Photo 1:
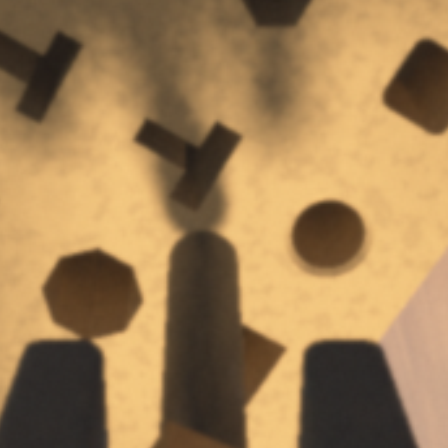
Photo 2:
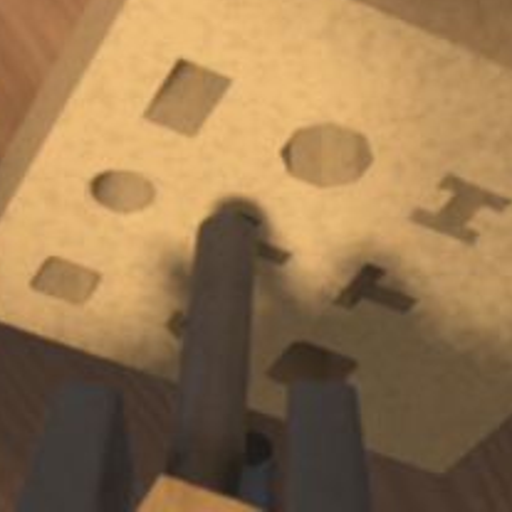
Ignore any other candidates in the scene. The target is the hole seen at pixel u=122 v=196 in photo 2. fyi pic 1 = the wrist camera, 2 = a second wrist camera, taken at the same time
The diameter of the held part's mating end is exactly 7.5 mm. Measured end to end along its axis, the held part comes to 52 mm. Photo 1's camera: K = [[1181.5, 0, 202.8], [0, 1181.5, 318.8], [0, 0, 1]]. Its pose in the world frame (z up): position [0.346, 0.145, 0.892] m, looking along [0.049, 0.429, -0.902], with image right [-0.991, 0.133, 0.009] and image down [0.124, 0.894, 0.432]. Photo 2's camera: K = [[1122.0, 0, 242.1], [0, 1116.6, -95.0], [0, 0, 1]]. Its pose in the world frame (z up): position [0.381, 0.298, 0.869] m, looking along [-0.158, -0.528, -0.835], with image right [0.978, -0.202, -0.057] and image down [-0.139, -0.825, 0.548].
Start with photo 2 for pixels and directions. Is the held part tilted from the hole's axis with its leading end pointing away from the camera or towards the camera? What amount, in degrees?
7 degrees away

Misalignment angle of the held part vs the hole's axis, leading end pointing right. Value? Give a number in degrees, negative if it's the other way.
+1

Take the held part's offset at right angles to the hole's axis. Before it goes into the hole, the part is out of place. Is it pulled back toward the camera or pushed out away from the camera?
Pulled back

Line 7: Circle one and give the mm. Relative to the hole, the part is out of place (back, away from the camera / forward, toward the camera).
Forward, toward the camera, 2.9 mm
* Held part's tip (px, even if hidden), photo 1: (203, 259)
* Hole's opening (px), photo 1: (328, 237)
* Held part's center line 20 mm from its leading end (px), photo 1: (203, 366)
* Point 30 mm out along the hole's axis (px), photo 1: (364, 362)
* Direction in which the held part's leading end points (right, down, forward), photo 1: [0.00, -0.53, 0.85]
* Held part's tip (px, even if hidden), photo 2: (227, 232)
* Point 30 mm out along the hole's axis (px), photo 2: (80, 411)
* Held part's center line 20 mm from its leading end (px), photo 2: (214, 364)
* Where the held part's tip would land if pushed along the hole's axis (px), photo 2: (230, 195)
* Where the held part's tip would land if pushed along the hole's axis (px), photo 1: (202, 238)
